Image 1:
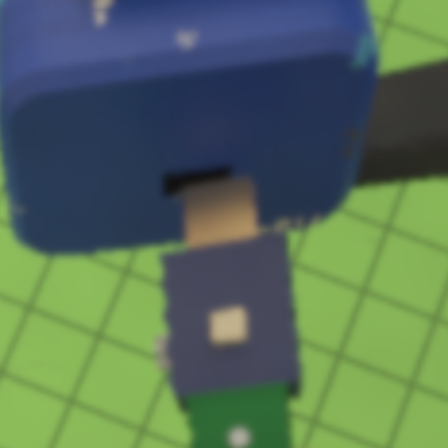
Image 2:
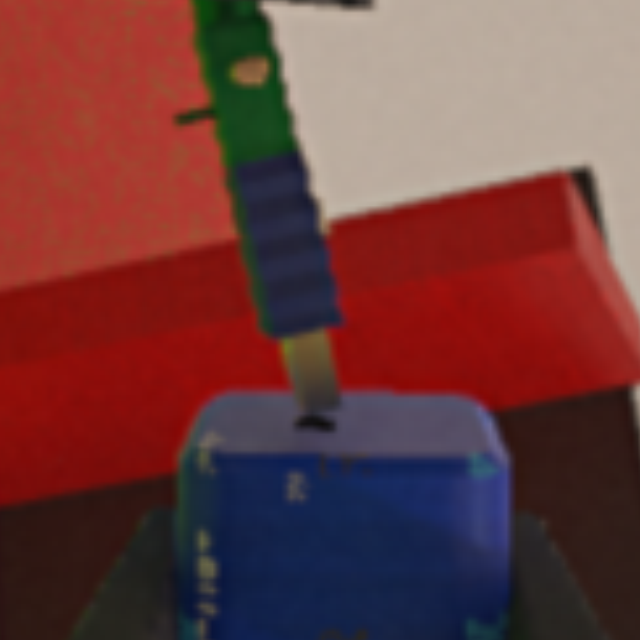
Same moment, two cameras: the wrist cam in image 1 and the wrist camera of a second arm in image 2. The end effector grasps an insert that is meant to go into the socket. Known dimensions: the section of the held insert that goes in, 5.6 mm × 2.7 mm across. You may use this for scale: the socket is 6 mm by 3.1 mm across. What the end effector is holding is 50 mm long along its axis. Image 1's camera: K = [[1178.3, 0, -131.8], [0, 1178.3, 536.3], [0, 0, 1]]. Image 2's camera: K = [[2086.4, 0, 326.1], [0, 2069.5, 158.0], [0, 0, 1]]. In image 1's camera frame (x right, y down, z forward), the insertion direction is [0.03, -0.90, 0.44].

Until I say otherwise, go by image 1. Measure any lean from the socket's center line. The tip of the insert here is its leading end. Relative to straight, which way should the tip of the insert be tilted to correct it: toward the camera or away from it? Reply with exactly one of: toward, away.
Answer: away

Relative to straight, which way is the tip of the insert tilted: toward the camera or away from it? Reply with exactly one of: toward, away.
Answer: toward

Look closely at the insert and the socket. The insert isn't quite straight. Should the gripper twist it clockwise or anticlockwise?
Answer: clockwise

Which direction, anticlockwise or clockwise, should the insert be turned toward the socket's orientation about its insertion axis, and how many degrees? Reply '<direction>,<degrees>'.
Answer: clockwise,9

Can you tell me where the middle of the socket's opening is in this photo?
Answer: (196, 181)

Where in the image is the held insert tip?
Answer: (218, 189)

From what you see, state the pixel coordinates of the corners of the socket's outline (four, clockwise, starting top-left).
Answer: (162, 173), (233, 164), (231, 189), (161, 197)

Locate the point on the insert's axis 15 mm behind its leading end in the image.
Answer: (233, 352)

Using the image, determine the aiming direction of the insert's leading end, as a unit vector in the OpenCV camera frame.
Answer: [-0.02, -0.98, 0.22]

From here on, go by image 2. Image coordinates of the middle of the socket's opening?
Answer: (315, 423)

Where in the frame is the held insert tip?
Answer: (319, 408)

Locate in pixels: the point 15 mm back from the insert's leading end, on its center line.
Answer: (273, 211)

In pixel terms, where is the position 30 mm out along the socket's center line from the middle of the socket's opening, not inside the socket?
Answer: (321, 23)

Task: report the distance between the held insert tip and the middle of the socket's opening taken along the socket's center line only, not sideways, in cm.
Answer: 0.1

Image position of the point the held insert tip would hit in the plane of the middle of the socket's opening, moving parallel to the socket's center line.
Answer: (319, 427)

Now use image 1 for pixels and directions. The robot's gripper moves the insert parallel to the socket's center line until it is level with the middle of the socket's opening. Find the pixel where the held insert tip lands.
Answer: (216, 176)
